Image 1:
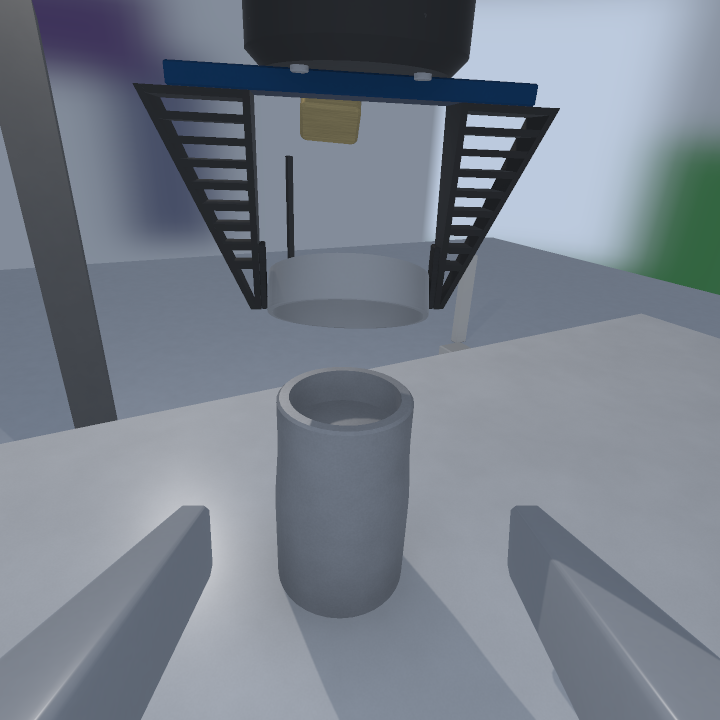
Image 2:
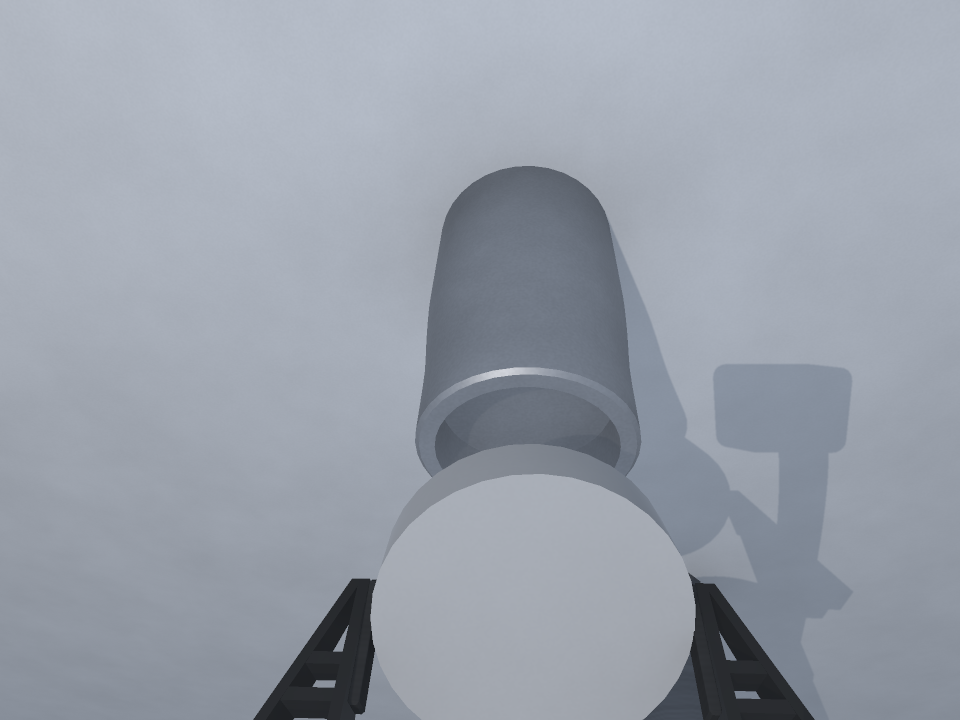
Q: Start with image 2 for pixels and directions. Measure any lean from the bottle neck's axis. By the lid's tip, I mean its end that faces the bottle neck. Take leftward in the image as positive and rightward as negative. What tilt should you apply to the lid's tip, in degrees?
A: -3°
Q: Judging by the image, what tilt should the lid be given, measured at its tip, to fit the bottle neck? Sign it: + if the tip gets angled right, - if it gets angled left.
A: 3°
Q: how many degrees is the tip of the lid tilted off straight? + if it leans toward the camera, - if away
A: -29°
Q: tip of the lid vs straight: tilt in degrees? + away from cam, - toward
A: +29°
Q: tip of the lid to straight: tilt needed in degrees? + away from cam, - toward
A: -29°
